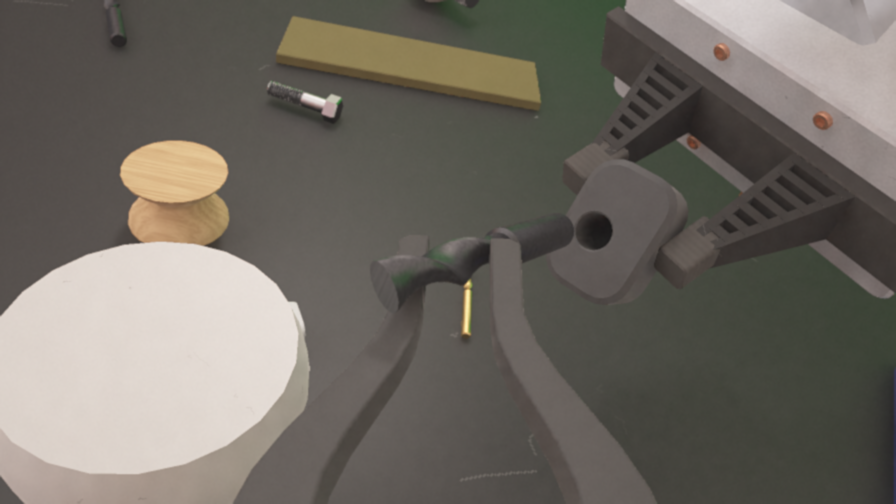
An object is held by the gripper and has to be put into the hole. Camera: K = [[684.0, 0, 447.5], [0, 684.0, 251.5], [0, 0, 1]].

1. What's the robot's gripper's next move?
Swing the object's tail end 12.0° up in the image, pivoting on its leading end. Shift the object 2.1 mm up in the image and 2.3 mm towards the camera. Then push it straight in.
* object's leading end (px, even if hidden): (558, 230)
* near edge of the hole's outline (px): (611, 236)
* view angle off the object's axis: 22.6°
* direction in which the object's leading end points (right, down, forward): [0.51, -0.15, 0.85]
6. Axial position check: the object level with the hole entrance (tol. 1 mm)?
no
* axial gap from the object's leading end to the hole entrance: 21.3 mm
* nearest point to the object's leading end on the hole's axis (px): (569, 224)
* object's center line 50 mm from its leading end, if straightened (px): (469, 207)
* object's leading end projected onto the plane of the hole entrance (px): (583, 236)
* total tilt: 12.0°
